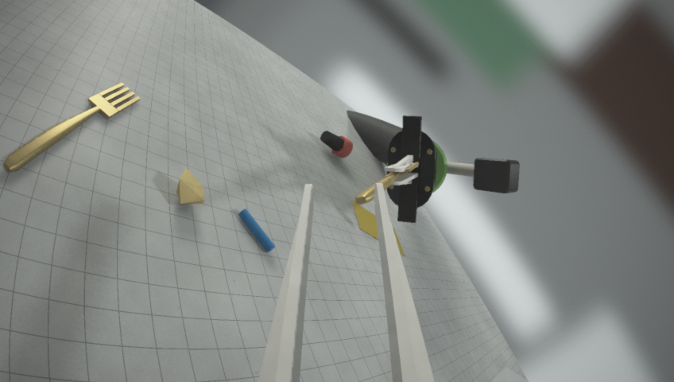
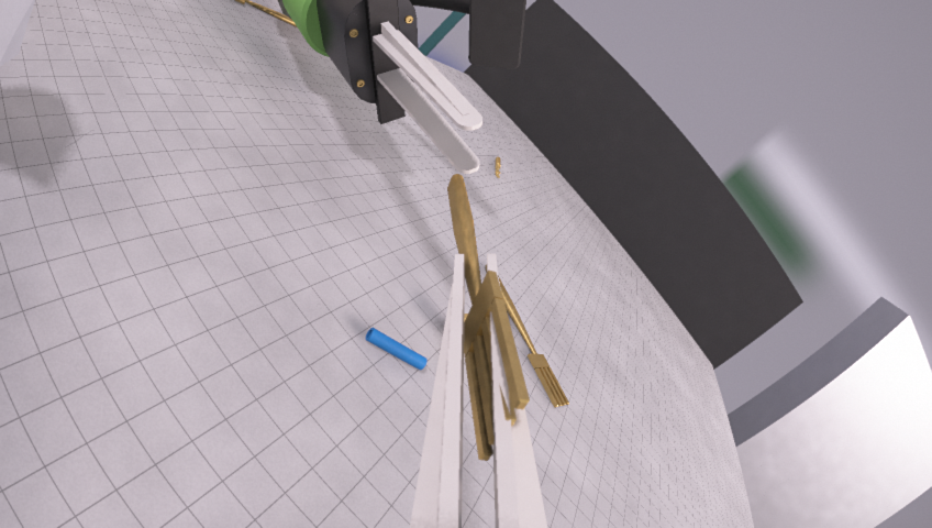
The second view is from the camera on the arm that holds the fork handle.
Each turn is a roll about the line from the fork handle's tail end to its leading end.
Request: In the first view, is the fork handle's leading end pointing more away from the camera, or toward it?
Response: toward
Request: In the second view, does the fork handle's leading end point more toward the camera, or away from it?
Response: away
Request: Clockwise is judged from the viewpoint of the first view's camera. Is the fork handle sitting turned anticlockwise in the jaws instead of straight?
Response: yes
